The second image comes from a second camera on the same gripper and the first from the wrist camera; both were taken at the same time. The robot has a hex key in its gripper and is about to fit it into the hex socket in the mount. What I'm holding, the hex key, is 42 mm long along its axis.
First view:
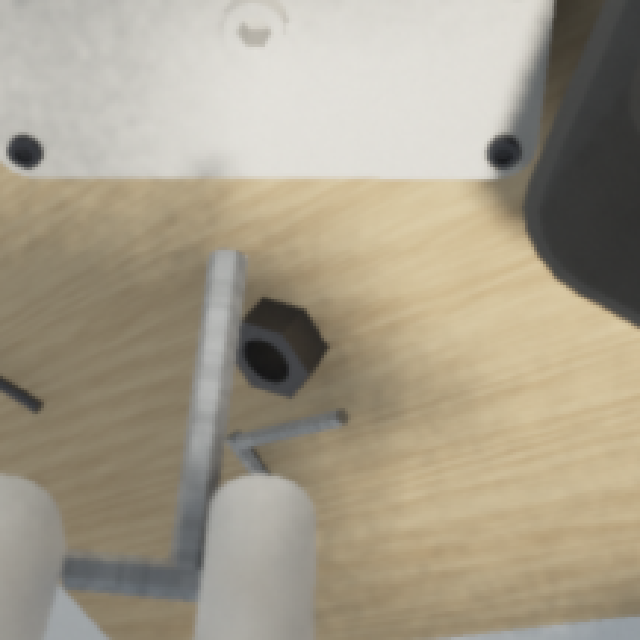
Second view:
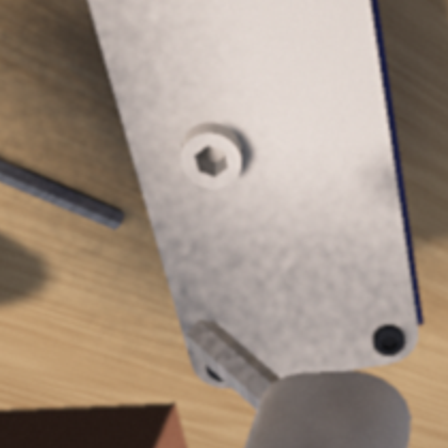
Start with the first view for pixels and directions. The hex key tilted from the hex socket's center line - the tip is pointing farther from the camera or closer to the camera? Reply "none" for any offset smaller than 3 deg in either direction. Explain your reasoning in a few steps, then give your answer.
If it were straight, the hex key would be seen about 38° from end-on
It's seen about 68° from end-on
Its back end leans 68 - 38 = 30° farther from the camera, so its tip points closer to the camera
Answer: closer
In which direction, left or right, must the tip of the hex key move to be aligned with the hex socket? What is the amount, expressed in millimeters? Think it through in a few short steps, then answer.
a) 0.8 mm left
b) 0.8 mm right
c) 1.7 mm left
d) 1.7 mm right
Tip at [229, 254], hex socket at [254, 32]
Gap along the axis ≈ 53.9 mm
Pushed straight in, it lands at [260, 31]
Its miss has a component of 5.6 px right
Scale that way ≈ 6.78 px/mm
Offset = 5.6 / 6.78 = 0.8 mm
Answer: a
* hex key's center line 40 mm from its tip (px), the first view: [186, 584]
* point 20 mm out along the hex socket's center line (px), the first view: [243, 104]
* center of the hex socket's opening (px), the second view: [211, 161]
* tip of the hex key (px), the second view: [201, 334]
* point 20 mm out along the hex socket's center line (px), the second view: [208, 218]
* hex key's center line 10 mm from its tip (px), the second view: [243, 371]
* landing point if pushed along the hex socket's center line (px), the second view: [209, 156]
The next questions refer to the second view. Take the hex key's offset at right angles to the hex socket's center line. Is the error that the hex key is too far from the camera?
No
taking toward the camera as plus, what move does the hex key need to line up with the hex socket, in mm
-0.8 mm
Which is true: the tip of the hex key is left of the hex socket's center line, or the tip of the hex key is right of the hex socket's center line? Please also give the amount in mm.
left, 0.3 mm
